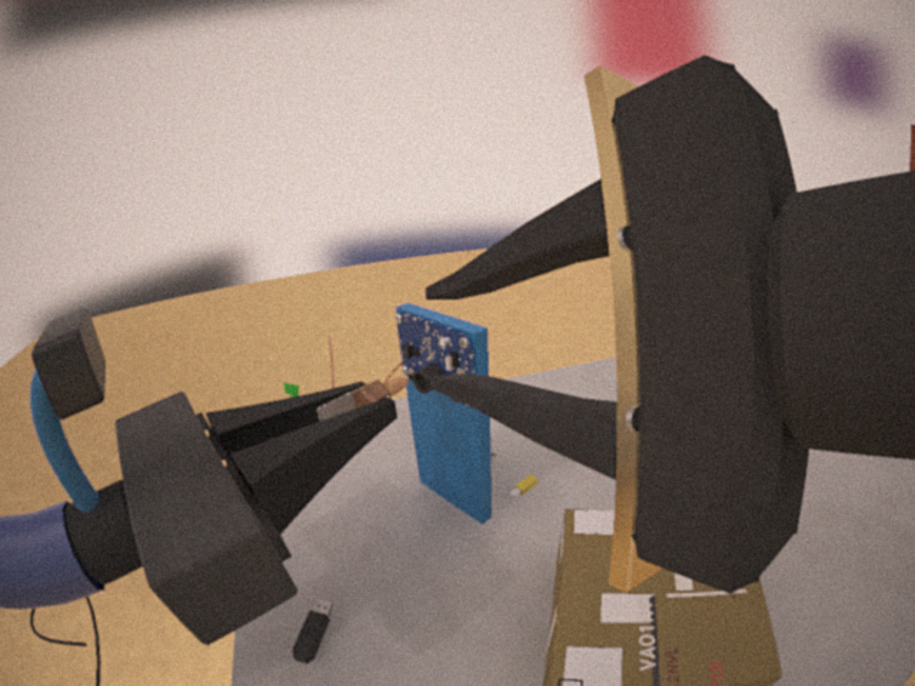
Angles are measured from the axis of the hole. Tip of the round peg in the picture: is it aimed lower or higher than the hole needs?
higher
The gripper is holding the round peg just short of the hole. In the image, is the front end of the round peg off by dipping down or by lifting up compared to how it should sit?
up
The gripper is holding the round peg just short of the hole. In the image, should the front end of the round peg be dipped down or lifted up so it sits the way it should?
down
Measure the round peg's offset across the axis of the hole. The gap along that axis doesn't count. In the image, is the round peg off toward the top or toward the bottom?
Top
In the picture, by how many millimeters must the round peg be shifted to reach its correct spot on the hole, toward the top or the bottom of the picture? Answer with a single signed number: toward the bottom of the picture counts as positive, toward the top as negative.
+7 mm
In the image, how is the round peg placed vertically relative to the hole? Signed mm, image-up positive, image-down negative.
+7 mm
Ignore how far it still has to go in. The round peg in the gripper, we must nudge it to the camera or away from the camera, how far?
Away from the camera, 5 mm.
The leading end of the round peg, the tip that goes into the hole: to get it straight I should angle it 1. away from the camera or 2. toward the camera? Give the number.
2
